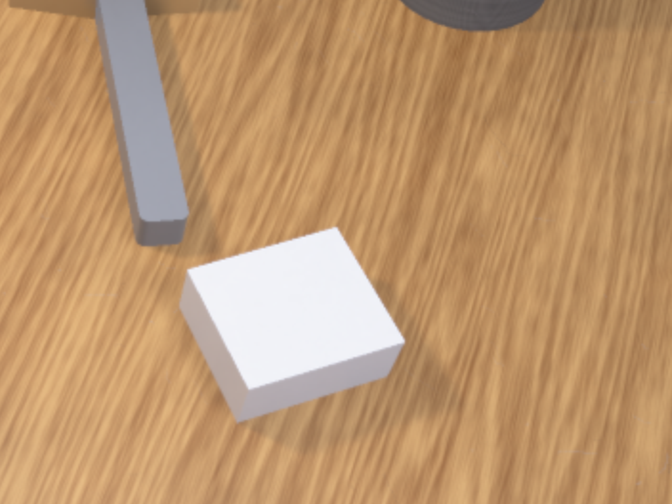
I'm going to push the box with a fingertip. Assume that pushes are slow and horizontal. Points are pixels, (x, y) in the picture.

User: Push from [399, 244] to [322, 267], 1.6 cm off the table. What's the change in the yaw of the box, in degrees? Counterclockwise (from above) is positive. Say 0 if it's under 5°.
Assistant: 9
